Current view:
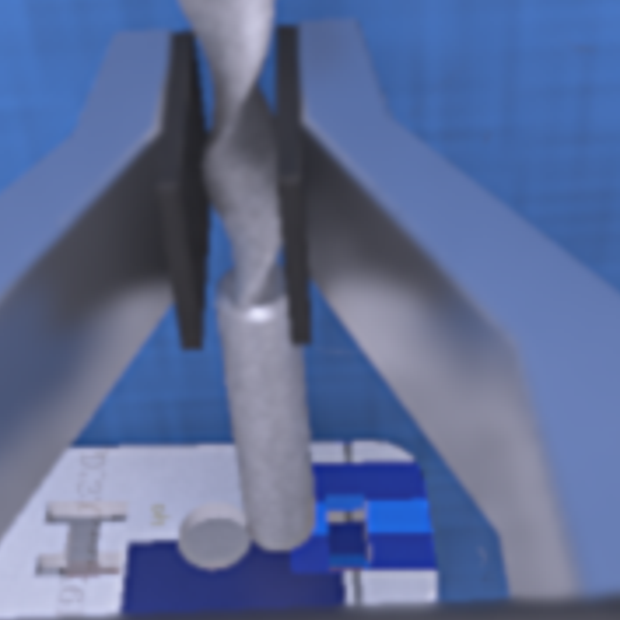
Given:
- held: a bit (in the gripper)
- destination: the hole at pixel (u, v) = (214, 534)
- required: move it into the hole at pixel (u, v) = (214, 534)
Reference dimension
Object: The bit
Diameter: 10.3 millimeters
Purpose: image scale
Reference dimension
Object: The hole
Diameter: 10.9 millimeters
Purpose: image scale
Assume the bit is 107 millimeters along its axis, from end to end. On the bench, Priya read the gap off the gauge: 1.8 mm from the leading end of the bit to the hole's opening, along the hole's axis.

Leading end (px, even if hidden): (280, 522)
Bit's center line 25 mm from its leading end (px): (268, 409)
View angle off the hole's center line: 35 degrees
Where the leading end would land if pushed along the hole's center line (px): (281, 530)
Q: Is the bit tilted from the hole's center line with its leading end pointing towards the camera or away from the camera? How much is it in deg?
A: 1 degree away
